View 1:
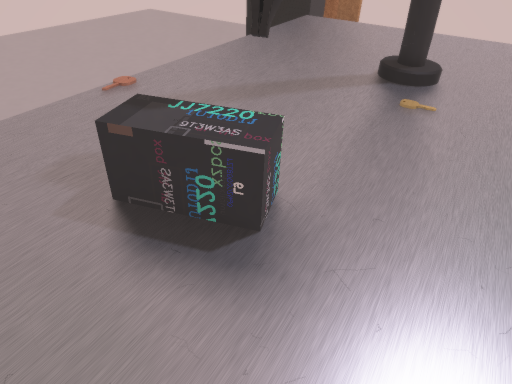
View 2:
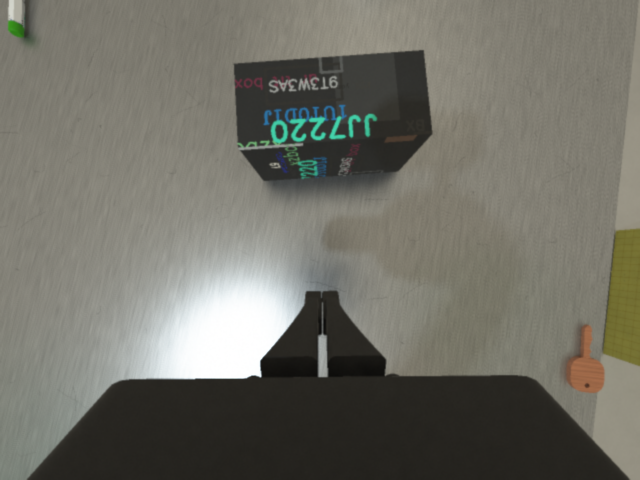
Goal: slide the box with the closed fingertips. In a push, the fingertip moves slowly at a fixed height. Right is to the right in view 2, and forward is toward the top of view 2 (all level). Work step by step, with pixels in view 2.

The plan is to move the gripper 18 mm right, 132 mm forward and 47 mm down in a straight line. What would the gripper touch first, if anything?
Path of the gripper's tip: [321, 298] to [348, 91]
Height above the table: 99 mm to 52 mm
After 97 mm, a finger hits the box at [330, 141].
Answer: The box
